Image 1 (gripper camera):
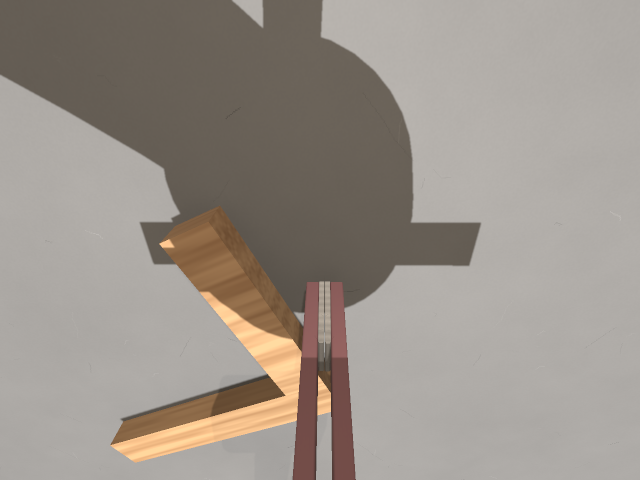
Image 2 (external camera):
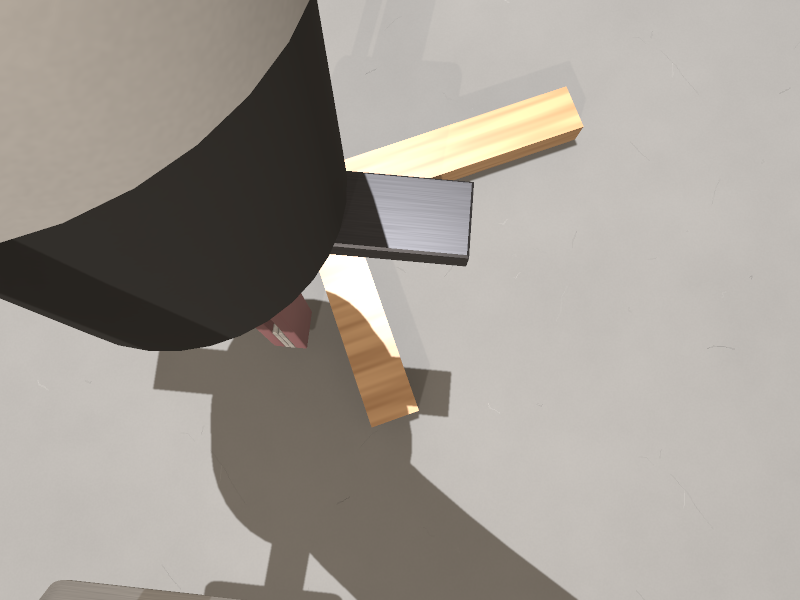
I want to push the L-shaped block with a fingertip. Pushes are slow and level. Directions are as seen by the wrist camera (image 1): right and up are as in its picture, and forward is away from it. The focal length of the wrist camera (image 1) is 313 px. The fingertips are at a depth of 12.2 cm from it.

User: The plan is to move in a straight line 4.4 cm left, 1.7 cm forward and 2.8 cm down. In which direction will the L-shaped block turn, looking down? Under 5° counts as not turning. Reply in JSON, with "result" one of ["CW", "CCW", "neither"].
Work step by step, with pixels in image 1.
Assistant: The push goes from (324, 295) to (224, 351).
In image 1, it goes mostly left.
The center of mass is at (234, 379).
The push's line passes above the center of mass.
Pushing left, above the center of mass, turns it counterclockwise.
Answer: {"result": "CCW"}

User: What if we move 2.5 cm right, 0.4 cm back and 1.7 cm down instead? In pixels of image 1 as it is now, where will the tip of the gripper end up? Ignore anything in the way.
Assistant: (390, 341)

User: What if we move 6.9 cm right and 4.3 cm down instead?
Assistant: (503, 406)
